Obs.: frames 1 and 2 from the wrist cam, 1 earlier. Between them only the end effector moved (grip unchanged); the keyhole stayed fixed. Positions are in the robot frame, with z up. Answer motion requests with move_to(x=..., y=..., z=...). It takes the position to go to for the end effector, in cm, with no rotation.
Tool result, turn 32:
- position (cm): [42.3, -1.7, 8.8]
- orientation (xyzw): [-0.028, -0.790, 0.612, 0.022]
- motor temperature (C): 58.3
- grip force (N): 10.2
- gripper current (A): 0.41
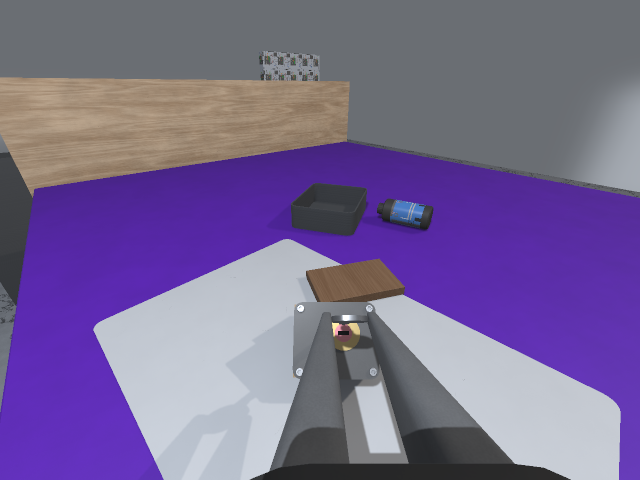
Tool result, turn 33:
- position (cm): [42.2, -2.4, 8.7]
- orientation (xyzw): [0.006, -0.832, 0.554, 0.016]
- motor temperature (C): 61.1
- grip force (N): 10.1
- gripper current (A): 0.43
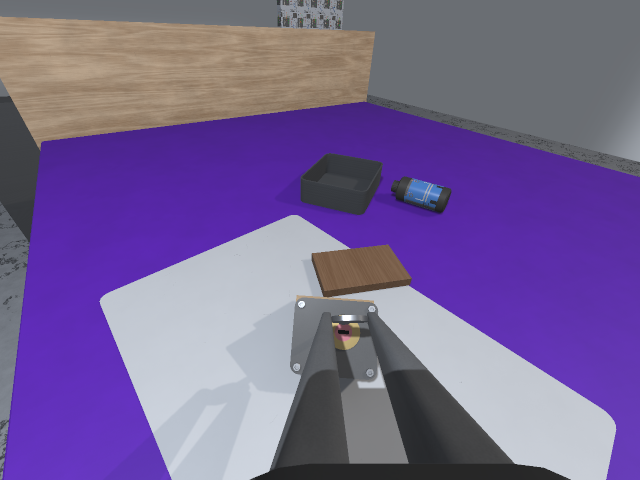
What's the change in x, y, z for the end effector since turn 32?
[-0.1, -0.7, -0.1]

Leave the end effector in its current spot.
move_to(x=42.2, y=-2.4, z=8.7)
